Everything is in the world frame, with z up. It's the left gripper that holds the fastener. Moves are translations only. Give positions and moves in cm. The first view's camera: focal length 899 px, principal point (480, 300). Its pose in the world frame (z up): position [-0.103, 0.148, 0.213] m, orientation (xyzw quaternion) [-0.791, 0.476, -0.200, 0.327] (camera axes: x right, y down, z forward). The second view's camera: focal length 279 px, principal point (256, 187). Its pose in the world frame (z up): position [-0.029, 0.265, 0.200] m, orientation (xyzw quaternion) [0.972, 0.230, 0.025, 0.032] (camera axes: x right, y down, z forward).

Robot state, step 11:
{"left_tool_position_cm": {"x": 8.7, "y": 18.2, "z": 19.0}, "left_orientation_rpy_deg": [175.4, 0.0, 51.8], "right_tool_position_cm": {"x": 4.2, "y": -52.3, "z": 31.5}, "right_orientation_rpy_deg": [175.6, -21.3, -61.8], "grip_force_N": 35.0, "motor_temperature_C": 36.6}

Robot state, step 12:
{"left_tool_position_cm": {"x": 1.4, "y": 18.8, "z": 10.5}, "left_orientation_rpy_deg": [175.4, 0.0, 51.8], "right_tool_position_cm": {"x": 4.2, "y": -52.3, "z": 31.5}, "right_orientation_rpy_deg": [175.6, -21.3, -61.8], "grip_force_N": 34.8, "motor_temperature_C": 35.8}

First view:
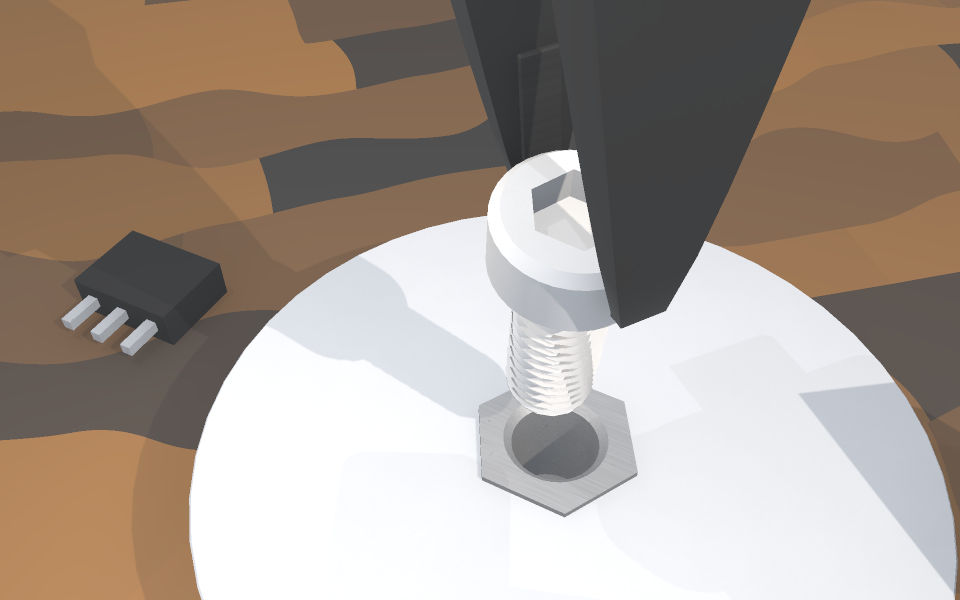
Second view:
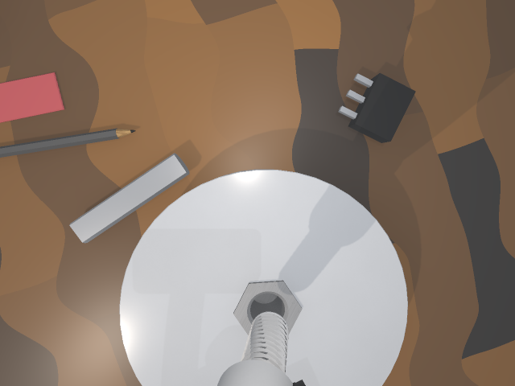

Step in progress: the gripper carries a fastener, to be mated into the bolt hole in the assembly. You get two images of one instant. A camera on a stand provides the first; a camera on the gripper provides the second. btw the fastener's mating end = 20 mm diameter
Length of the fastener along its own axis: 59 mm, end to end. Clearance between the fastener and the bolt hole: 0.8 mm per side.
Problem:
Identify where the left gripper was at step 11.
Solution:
{"x": 8.7, "y": 18.2, "z": 19.0}
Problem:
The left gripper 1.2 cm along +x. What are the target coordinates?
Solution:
{"x": 2.6, "y": 18.8, "z": 10.5}
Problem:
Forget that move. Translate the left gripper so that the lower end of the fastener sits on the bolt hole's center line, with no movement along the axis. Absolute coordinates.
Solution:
{"x": 1.6, "y": 18.6, "z": 10.5}
